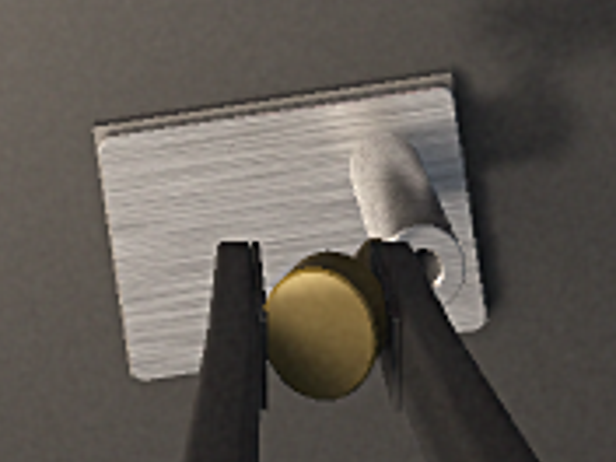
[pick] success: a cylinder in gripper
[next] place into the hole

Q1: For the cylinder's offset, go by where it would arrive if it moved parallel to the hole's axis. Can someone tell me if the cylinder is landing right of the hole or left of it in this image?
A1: It's landing left of it.
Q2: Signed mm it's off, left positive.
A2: 7.4 mm
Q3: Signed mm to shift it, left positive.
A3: -7.4 mm
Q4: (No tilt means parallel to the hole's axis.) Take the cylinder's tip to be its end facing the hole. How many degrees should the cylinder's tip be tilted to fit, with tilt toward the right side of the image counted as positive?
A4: -11.5°
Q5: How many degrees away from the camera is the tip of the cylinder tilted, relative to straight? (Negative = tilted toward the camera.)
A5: 21.7°
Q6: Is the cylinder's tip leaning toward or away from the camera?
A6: It's leaning away from the camera.
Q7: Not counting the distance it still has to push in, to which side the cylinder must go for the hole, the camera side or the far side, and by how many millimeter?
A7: To the far side, 9.7 mm.
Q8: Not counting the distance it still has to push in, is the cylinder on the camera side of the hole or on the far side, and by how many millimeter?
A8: On the camera side, 9.7 mm.
